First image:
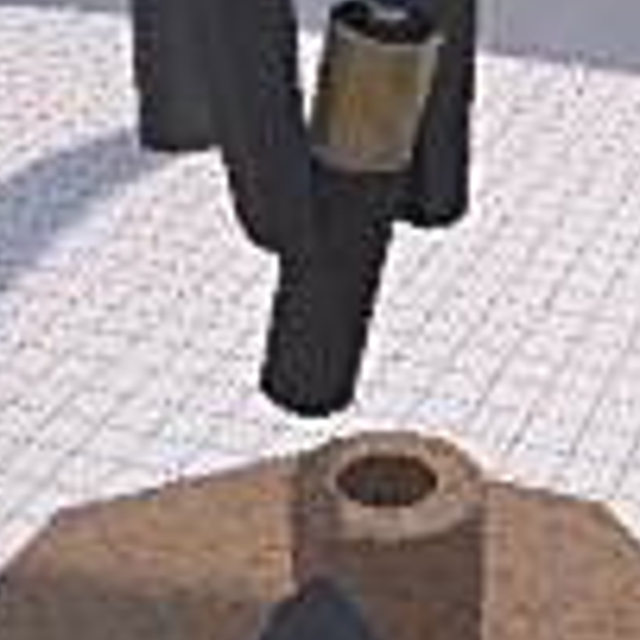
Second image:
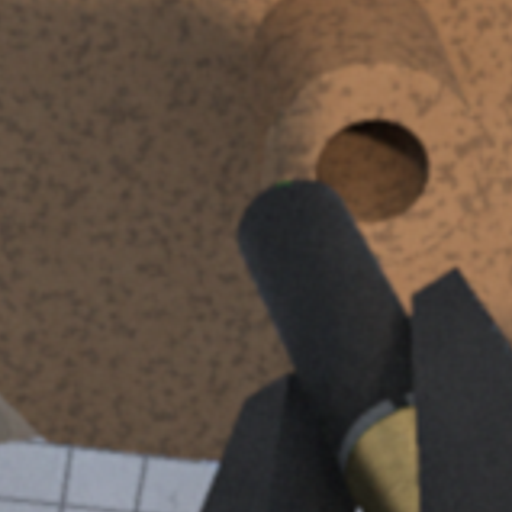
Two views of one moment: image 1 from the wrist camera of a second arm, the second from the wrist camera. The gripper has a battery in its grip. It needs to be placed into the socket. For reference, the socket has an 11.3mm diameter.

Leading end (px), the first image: (306, 388)
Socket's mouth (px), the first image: (386, 480)
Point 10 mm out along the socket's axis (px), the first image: (386, 401)
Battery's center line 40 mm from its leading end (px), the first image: (377, 56)
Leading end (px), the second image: (291, 226)
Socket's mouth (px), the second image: (372, 171)
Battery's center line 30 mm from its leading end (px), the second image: (402, 440)
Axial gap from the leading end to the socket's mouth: 10.8 mm
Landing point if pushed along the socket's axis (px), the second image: (283, 173)
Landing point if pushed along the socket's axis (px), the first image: (309, 473)

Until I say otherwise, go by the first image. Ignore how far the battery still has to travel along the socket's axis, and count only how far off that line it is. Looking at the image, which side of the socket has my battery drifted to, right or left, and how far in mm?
Left, 8.5 mm

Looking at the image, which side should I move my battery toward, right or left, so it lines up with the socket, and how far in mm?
Right, 8.5 mm

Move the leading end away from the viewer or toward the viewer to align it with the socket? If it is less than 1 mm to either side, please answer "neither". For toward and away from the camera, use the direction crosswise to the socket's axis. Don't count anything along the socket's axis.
Toward

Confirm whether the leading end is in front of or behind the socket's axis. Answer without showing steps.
Behind

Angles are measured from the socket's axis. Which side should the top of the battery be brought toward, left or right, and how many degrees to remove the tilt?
Left, 10.8°

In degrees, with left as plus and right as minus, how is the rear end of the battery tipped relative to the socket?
-10.8°

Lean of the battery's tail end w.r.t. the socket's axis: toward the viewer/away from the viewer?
Toward

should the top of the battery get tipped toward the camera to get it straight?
no

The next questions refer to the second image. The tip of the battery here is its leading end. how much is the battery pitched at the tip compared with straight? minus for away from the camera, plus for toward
+8.6°
